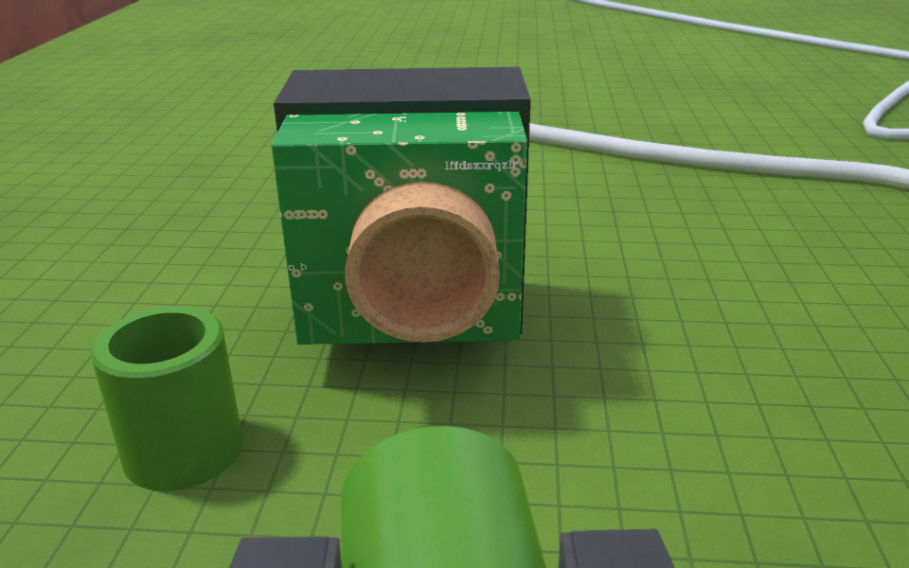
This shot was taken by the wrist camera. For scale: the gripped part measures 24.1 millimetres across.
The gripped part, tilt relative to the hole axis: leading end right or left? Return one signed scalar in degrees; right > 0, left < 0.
-6

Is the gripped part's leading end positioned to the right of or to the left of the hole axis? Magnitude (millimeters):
right, 2 mm

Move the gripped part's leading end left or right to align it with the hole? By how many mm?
left, 2 mm

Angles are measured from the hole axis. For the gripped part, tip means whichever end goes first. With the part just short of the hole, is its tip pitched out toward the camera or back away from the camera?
Out toward the camera

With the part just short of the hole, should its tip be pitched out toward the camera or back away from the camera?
Back away from the camera
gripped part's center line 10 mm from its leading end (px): [441, 556]
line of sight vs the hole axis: 29 degrees
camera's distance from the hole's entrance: 15.8 cm
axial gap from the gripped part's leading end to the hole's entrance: 59 mm

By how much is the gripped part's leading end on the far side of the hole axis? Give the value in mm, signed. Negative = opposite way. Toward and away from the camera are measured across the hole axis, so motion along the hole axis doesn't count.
0
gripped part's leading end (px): [432, 494]
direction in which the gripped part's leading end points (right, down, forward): [-0.13, -0.53, 0.84]
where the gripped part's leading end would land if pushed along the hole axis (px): [434, 276]
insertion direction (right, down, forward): [-0.02, -0.50, 0.87]
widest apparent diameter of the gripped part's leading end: 182 px
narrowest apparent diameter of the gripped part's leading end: 127 px
